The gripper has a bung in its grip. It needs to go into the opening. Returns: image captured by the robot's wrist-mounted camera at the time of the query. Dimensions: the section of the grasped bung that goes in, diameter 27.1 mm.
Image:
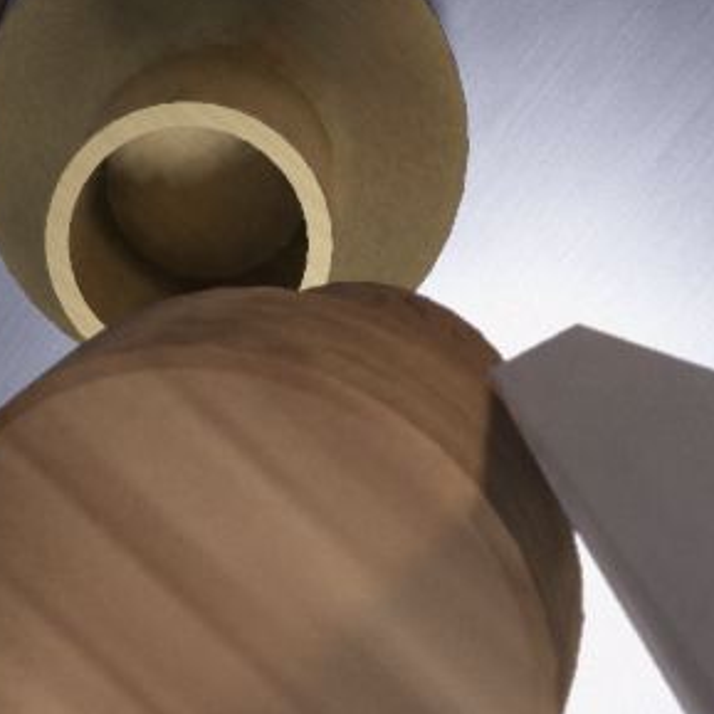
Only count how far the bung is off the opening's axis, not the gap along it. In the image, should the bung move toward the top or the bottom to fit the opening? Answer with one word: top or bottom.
bottom
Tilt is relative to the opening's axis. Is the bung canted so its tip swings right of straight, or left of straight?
Right
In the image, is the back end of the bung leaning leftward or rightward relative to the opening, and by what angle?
Leftward, 13°
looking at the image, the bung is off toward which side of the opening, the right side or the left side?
the right side
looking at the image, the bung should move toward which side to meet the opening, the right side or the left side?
the left side
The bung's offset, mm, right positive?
18.5 mm
